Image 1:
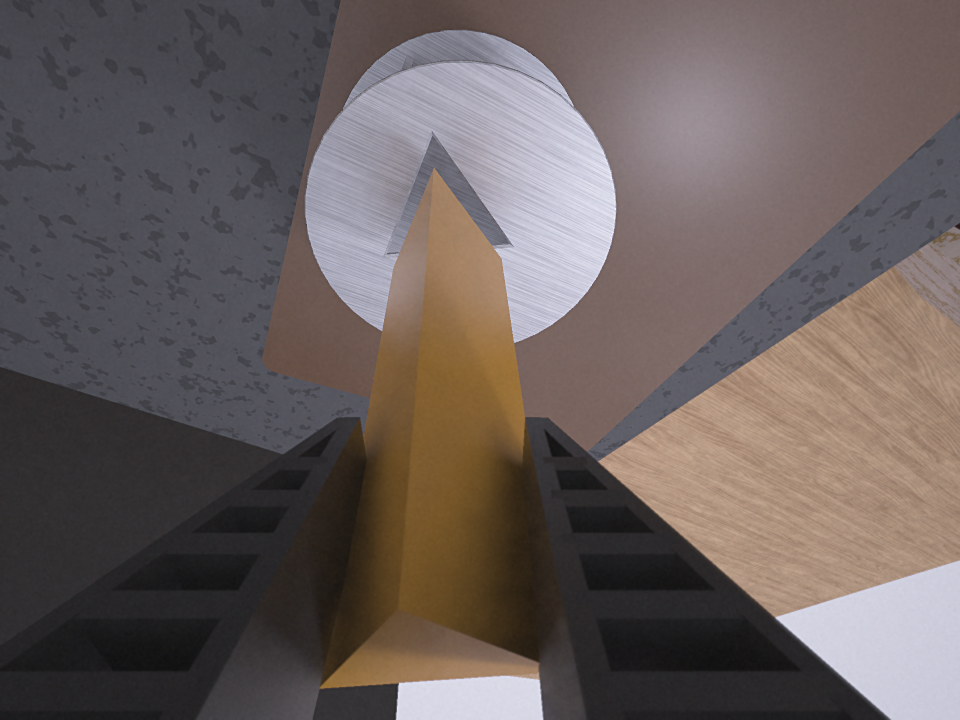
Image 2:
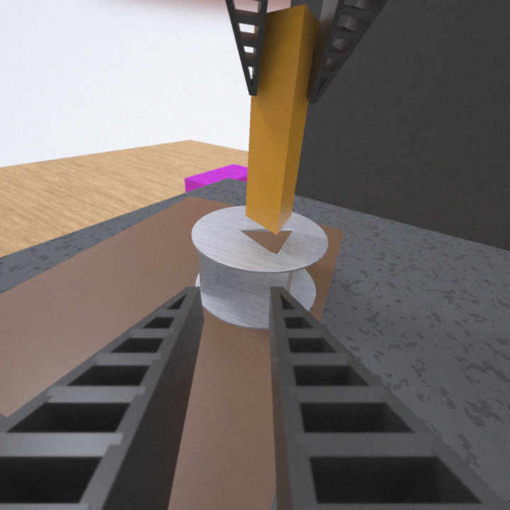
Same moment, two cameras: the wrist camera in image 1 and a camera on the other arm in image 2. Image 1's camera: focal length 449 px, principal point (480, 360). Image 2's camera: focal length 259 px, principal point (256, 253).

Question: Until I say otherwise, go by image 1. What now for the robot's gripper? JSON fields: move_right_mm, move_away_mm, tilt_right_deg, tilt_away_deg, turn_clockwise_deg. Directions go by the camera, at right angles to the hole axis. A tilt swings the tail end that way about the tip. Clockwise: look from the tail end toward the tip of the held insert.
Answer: {"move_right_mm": -0.3, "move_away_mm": 0.6, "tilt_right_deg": 0, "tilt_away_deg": 0, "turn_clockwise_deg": 0}
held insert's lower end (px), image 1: (443, 234)
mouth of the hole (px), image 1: (443, 216)
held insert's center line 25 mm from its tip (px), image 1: (442, 273)
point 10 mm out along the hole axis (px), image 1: (442, 229)
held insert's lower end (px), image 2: (271, 221)
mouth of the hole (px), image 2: (269, 236)
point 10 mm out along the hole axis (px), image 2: (270, 226)
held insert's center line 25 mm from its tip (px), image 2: (274, 192)
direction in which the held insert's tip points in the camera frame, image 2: [-0.07, 0.84, 0.54]
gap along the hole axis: 14.8 mm
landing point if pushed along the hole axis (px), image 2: (269, 237)
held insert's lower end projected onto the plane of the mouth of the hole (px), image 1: (444, 215)
